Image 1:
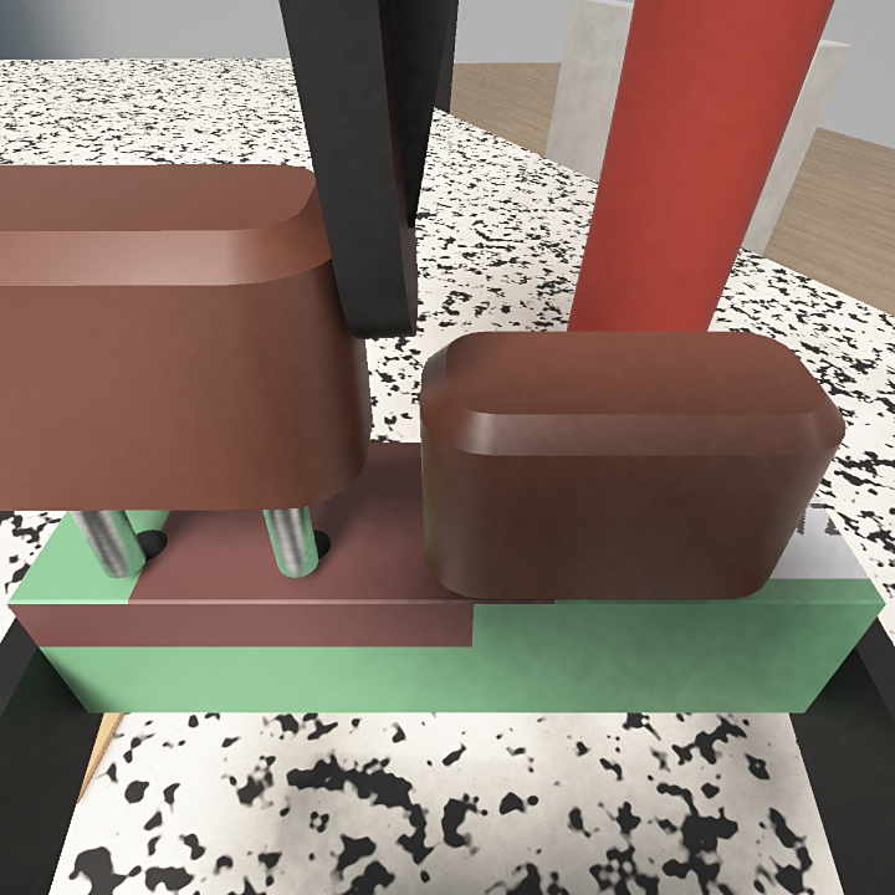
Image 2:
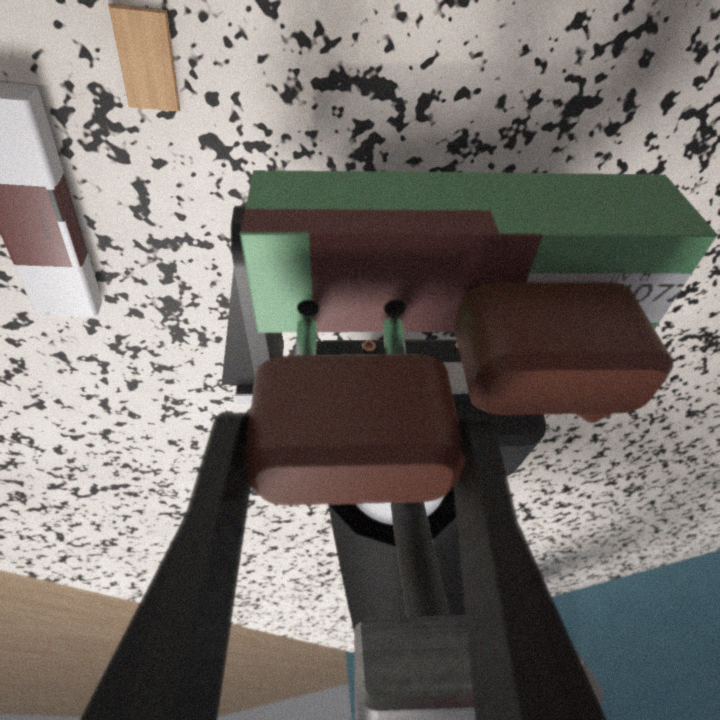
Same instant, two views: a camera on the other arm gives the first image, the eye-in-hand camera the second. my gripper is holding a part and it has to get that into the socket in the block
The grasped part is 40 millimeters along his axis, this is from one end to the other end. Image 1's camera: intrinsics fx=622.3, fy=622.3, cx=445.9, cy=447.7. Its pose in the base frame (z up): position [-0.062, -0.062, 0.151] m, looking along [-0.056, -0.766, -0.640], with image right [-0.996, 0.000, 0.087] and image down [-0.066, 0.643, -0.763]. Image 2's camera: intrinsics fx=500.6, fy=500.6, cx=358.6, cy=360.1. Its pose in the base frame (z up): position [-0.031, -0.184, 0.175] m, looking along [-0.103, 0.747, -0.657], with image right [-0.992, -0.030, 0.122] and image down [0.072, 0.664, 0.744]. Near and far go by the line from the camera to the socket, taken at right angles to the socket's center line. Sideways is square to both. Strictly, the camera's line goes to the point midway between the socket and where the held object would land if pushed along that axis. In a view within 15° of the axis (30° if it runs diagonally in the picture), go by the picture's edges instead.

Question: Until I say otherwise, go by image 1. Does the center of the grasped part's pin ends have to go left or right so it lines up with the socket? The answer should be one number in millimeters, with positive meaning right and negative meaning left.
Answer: 2.1
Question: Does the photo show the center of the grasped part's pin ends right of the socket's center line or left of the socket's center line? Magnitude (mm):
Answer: Left, 2.1 mm
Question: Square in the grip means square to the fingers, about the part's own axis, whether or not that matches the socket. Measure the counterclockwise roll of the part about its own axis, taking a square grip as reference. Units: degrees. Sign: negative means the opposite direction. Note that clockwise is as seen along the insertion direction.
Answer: 0
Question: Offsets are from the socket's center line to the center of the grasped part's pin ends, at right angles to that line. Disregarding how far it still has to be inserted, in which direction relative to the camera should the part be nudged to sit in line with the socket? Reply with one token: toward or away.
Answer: away
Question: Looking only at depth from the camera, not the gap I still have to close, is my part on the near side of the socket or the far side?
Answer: It's on the near side.
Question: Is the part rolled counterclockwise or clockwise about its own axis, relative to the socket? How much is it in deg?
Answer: 0 degrees
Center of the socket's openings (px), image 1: [227, 545]
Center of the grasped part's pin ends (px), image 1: [212, 565]
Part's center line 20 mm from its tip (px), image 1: [158, 421]
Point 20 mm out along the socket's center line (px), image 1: [179, 405]
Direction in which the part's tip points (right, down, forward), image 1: [0.00, 0.76, 0.64]
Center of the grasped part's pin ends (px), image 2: [349, 323]
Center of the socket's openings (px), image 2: [351, 308]
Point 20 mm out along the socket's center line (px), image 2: [354, 378]
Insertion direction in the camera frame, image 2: [-0.04, -0.75, 0.66]
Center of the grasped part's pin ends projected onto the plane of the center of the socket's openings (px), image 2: [349, 320]
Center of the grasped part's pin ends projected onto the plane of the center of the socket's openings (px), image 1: [214, 570]
